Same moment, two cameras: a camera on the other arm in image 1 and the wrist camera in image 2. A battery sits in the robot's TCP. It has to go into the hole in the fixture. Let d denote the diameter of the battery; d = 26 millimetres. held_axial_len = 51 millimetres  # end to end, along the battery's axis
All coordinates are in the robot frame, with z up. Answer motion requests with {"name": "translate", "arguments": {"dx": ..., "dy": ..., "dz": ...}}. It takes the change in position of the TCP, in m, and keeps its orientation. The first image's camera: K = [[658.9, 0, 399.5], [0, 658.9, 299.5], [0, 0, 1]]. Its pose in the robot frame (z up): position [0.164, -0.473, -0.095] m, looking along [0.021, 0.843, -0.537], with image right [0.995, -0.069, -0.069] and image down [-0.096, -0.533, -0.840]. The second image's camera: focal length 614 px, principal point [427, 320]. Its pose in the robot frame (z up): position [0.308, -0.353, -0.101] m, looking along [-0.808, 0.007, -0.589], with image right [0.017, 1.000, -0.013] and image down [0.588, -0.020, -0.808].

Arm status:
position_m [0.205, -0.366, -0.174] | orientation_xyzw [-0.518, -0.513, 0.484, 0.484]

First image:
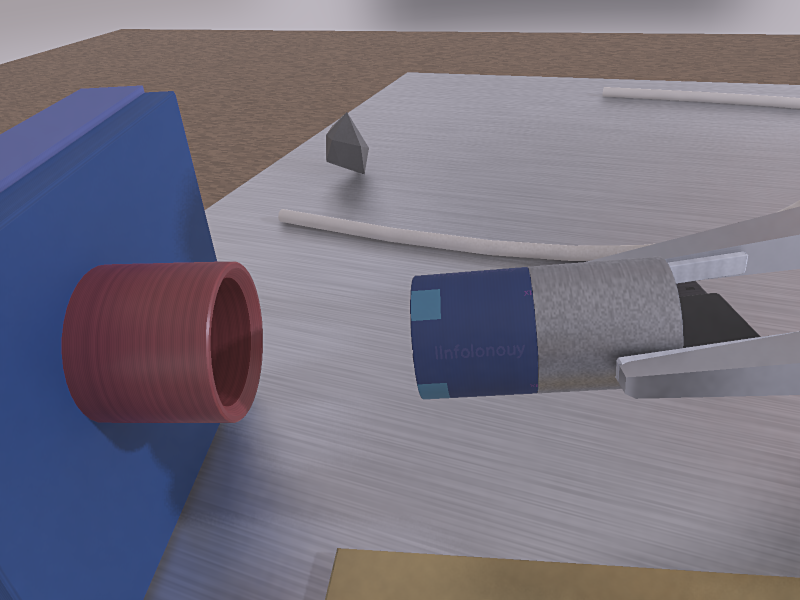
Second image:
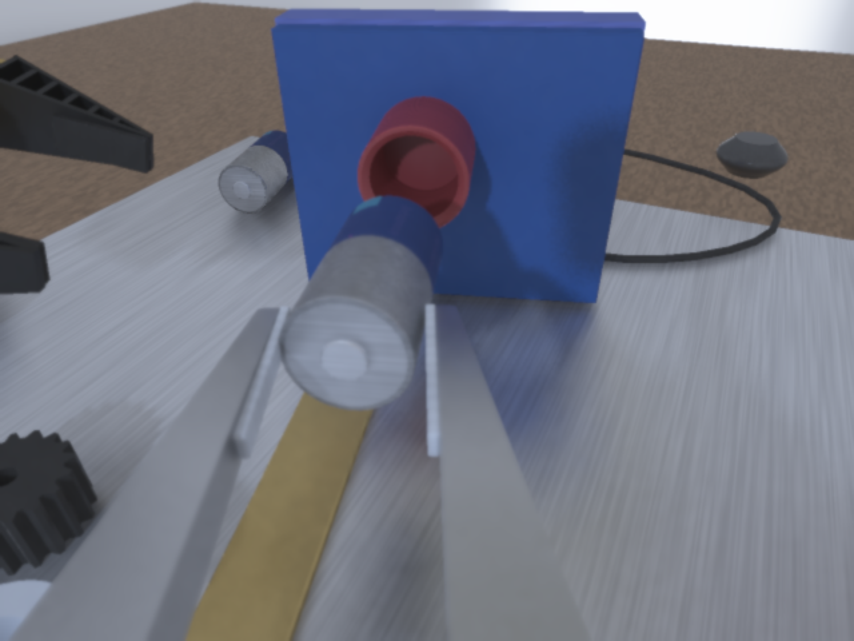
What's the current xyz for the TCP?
[0.205, -0.366, -0.174]
